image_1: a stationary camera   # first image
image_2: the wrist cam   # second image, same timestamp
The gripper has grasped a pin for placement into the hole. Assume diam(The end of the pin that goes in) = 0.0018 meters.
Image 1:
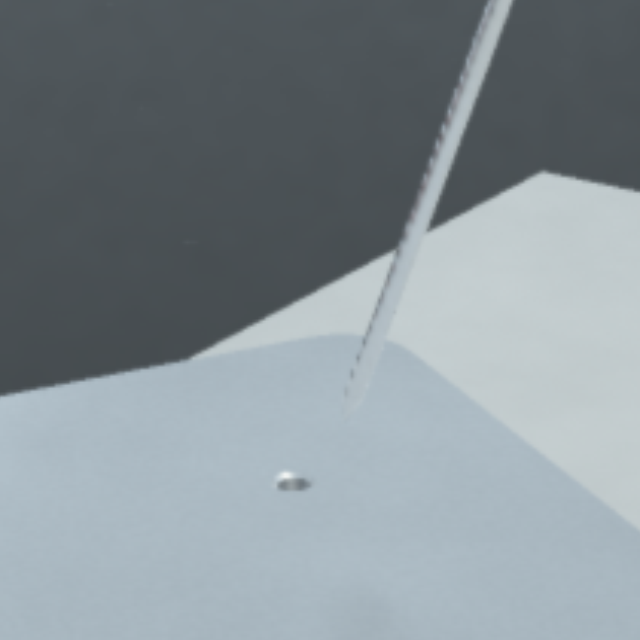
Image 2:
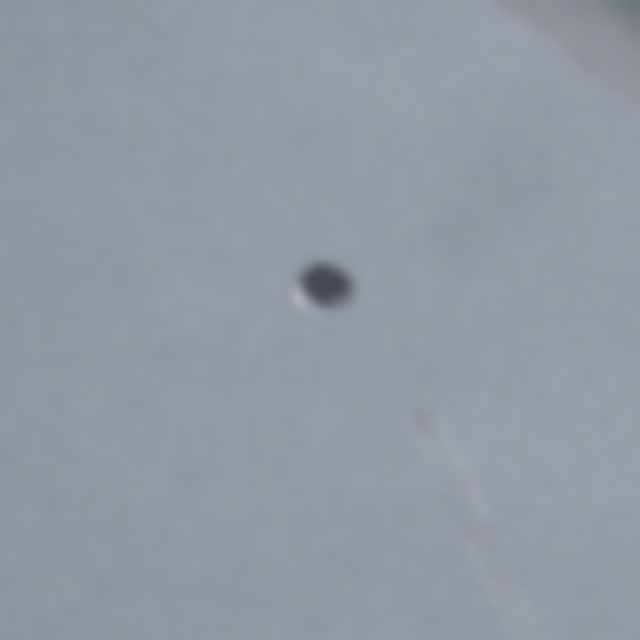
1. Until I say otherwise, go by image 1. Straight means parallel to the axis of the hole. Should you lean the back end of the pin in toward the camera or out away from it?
away
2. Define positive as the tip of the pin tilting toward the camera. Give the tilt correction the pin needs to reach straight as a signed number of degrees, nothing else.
9
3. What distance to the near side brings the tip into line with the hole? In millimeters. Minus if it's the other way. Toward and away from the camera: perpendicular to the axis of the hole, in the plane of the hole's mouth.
-5.9
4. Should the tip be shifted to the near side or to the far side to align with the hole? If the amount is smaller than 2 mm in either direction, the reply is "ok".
Far side
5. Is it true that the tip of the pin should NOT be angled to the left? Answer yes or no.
yes
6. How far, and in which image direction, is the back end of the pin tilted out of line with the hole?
18° to the right
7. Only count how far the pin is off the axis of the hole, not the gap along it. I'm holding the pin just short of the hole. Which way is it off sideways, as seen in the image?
Right.
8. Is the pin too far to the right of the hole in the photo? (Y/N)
Y
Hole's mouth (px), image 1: (293, 481)
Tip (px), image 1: (344, 421)
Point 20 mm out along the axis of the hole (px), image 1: (289, 286)
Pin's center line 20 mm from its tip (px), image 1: (411, 239)
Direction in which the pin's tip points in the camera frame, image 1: [-0.27, 0.82, 0.51]
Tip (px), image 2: (418, 405)
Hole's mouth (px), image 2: (323, 289)
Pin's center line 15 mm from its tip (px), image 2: (480, 536)
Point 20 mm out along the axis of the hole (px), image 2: (287, 464)
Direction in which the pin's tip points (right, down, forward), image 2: [-0.32, -0.62, 0.72]
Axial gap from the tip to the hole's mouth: 8.9 mm
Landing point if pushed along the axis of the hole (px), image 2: (430, 330)
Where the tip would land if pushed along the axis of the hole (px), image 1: (345, 508)
